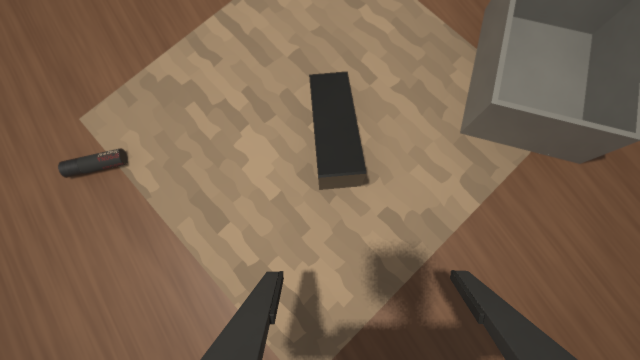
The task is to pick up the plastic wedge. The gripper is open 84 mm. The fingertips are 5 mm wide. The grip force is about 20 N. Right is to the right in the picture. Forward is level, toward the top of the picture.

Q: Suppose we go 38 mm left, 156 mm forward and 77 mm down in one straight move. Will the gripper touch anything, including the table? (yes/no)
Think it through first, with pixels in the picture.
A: Path of the gripper's tip: (366, 274) to (304, 77)
Height above the table: 99 mm to 22 mm
Nothing is in the way.
Answer: no
